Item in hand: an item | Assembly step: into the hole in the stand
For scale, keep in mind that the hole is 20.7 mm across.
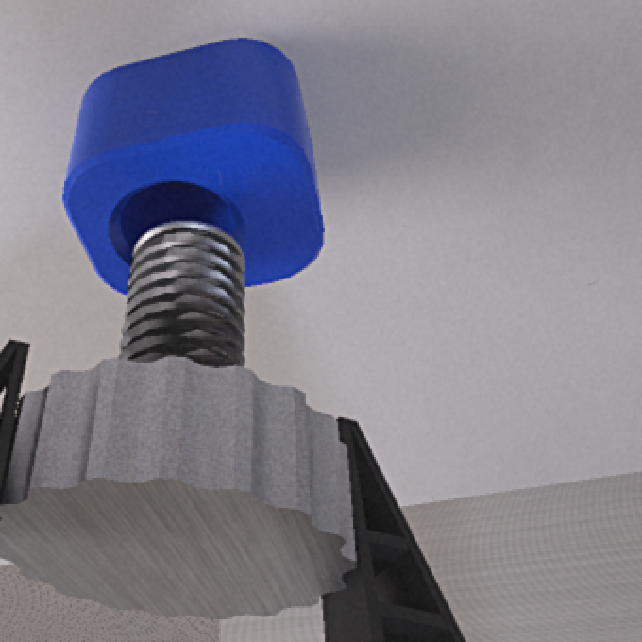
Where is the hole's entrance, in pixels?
[176, 233]
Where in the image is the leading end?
[188, 256]
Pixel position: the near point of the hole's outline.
[177, 188]
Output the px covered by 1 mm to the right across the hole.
5.6
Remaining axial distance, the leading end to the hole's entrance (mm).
6.2 mm
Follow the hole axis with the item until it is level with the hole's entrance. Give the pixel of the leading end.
[189, 232]
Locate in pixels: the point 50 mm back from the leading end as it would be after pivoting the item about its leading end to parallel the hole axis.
[179, 526]
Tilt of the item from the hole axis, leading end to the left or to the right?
Right
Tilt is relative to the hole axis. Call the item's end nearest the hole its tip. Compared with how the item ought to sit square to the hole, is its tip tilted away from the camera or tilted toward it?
Toward it
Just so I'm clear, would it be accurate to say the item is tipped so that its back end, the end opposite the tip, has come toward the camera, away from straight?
No
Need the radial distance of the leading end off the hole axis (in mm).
2.3 mm
